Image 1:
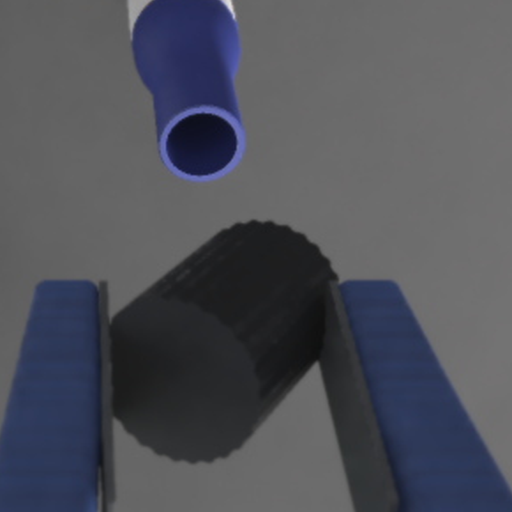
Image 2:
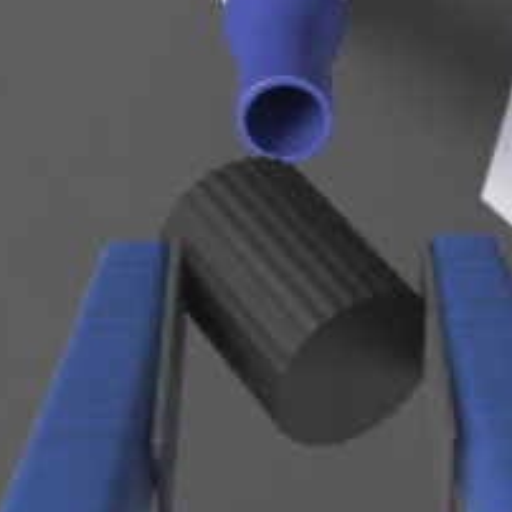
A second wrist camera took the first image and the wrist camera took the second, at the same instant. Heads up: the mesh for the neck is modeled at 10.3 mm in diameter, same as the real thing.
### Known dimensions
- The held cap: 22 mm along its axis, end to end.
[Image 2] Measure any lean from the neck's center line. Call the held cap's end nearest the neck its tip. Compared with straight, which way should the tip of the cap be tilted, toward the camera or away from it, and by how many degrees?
Away from the camera, 10°
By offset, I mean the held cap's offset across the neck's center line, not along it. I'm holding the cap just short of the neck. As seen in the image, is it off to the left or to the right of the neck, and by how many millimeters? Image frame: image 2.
To the left, 5 mm
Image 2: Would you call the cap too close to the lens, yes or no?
Yes
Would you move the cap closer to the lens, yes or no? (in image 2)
No
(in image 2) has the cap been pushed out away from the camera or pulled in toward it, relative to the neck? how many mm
pulled in toward the camera, 2 mm
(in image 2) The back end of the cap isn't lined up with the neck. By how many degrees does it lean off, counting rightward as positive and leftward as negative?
+30°
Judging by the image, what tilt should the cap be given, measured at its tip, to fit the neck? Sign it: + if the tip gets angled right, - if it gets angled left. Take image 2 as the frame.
30°
